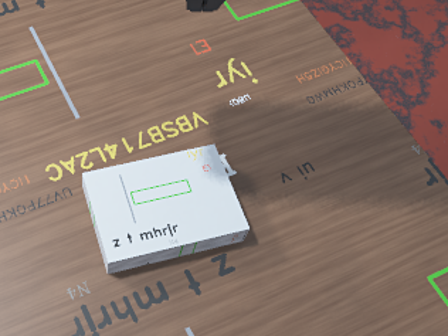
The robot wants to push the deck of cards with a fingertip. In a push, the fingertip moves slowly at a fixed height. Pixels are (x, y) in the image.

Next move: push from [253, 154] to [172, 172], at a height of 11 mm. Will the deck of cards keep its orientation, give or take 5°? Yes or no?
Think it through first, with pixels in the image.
In the image, it goes mostly left.
The center of mass is at [162, 206].
The push's line passes above the center of mass.
Pushing left, above the center of mass, turns it counterclockwise.
Answer: No
